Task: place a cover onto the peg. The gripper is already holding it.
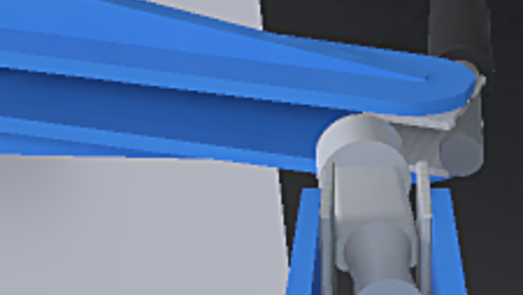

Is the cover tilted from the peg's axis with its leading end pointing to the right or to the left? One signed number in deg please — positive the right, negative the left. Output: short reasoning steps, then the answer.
Leading end at [359, 154]
30 mm back along its center line: [375, 242]
If it were straight, that would be at [344, 242]
The difference has a component of 31.3 px to the right
At about 6.93 px/mm, that's 31.3 / 6.93 = 4.5 mm
Its rear end leans asin(4.5 / 30) = 9° that way, so its leading end points to the left
So: -9

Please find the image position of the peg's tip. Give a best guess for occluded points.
[461, 156]

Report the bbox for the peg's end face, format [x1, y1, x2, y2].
[439, 135, 483, 175]

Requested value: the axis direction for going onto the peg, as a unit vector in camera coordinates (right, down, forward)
[0.04, -0.46, 0.89]

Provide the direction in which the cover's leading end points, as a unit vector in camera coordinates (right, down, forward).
[-0.11, -0.46, 0.88]

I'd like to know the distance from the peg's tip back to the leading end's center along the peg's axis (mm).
1.2

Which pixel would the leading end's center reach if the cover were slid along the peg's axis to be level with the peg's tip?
[360, 151]

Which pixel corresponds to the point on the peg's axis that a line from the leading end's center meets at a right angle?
[461, 159]

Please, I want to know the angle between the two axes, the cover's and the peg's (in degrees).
9
